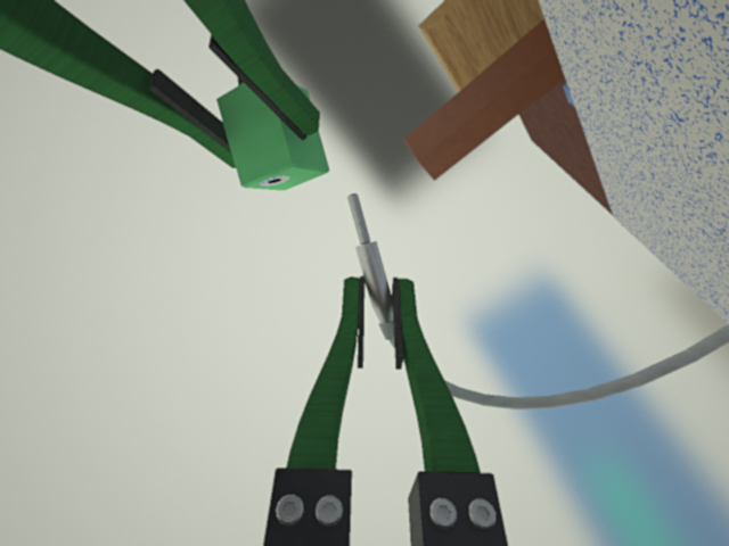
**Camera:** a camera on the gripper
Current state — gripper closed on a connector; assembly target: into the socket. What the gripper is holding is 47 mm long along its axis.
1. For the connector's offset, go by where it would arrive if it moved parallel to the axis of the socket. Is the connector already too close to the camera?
No
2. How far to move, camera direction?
19.7 mm toward the camera.
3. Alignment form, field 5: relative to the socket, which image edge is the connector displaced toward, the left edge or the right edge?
Right edge
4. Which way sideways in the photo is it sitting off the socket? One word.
right
